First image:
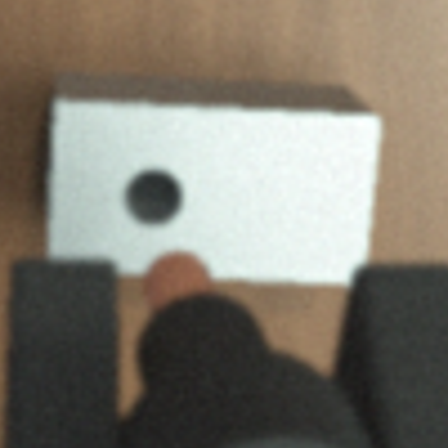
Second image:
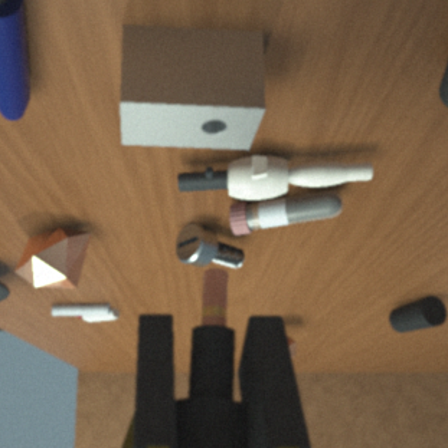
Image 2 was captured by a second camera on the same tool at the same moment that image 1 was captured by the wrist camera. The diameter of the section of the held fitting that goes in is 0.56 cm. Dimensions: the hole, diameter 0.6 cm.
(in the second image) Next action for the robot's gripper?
Swing the held fitting's tail end 3 deg right and 6 deg farther from the camera, pivoting on its tip. Move the held fitting 1.5 mm closer to the camera. Then push it straight in.
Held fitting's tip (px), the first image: (176, 280)
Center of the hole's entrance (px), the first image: (153, 197)
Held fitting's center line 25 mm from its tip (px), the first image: (223, 419)
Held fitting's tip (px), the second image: (215, 272)
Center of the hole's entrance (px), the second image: (214, 127)
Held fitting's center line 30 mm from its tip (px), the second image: (210, 402)
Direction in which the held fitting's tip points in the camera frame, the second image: [0.07, -0.95, 0.32]
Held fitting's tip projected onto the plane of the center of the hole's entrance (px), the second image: (214, 130)
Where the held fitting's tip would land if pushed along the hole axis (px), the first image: (152, 183)
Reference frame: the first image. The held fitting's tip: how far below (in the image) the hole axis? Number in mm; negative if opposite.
-1.5
